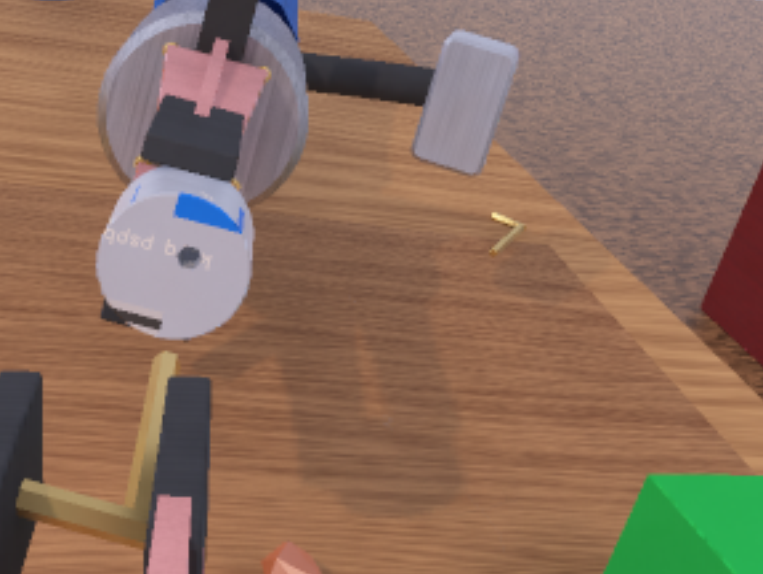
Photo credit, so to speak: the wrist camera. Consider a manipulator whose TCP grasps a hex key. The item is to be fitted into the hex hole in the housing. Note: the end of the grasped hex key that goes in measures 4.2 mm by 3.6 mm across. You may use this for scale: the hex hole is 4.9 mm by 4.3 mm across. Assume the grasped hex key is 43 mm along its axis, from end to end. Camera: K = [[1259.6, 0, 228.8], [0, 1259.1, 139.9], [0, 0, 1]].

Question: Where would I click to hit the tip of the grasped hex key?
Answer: [167, 362]

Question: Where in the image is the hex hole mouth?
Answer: [189, 257]

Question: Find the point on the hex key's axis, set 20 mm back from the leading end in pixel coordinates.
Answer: [154, 434]

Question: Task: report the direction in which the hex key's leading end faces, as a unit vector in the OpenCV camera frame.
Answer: [0.04, -0.31, 0.95]

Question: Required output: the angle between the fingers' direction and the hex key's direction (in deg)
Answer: 4

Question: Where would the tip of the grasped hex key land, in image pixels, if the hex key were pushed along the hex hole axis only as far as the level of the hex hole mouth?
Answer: [191, 251]

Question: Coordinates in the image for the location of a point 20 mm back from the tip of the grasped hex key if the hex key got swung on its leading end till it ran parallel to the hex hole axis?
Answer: [153, 423]

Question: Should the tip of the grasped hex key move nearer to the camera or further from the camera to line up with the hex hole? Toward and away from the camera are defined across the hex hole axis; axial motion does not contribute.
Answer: Further

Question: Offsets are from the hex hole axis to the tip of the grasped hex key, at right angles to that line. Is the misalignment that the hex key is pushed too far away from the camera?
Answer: No

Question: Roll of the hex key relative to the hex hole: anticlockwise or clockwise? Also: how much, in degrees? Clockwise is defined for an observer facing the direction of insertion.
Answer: Can't tell exactly from this view: probably between 10° clockwise and 20° anticlockwise. A closer look or another angle would help.

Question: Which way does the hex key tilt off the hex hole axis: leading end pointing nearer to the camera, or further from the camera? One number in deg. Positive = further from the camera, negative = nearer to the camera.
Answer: -4

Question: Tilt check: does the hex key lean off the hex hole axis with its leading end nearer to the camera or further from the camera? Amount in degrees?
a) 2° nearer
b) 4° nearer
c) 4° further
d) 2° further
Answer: b
